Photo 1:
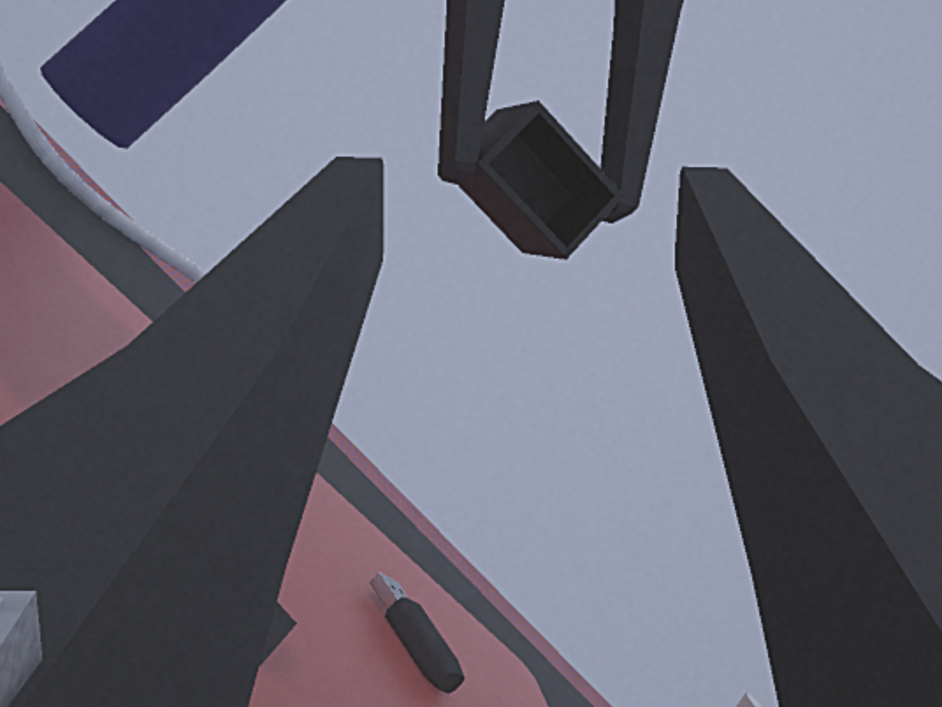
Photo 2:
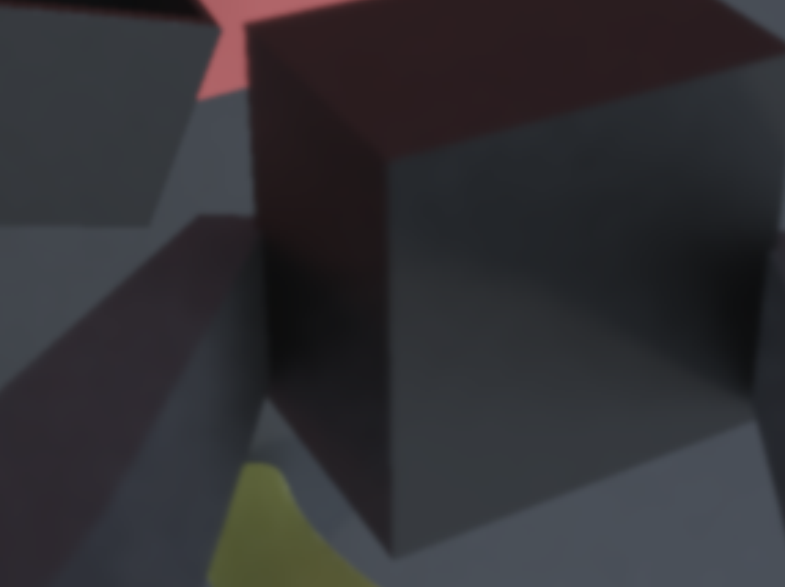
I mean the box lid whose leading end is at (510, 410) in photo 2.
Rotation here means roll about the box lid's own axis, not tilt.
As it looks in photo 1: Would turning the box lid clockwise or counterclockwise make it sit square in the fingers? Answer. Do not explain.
Counterclockwise
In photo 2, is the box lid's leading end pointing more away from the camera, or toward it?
Away
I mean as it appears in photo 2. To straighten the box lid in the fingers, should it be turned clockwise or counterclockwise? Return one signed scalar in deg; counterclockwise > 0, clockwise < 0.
-32
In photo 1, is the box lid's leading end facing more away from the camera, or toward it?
Toward
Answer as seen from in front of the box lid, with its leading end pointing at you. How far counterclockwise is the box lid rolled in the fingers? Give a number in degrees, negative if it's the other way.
-32
